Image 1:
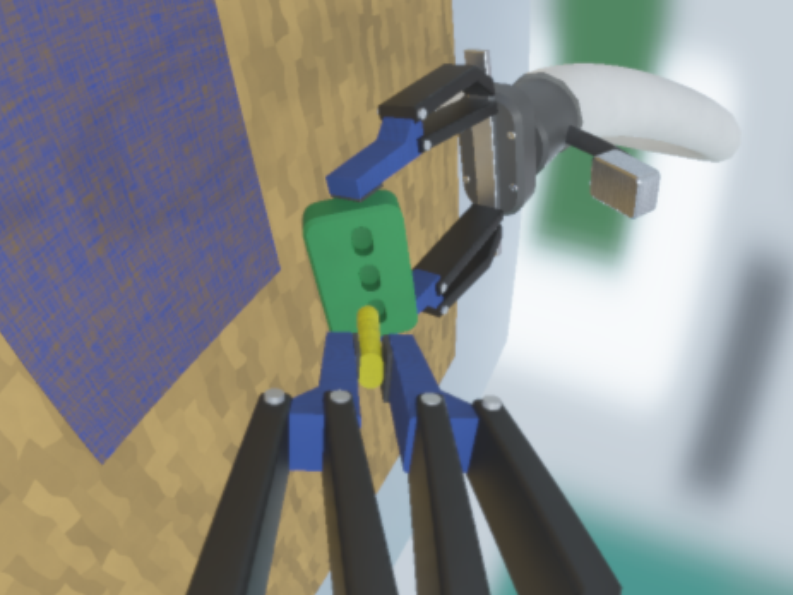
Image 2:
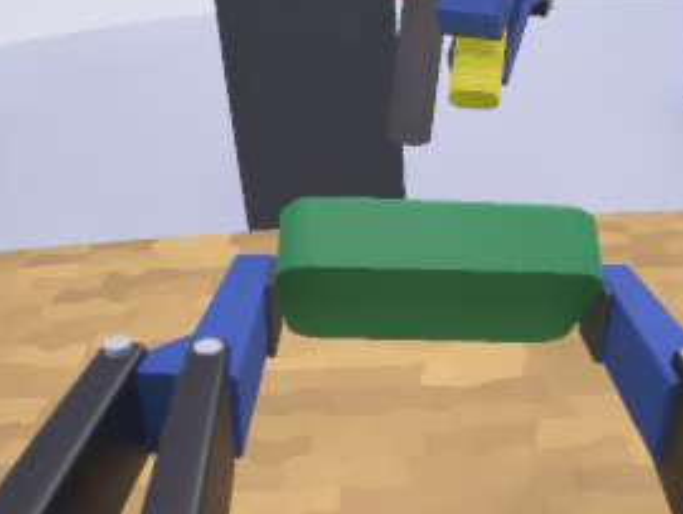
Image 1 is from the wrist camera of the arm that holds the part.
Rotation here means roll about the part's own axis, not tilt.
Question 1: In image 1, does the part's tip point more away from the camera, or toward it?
Away

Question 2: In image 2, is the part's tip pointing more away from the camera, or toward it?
Toward

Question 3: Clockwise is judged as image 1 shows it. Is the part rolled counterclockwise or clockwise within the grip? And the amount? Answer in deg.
Counterclockwise, 5 deg
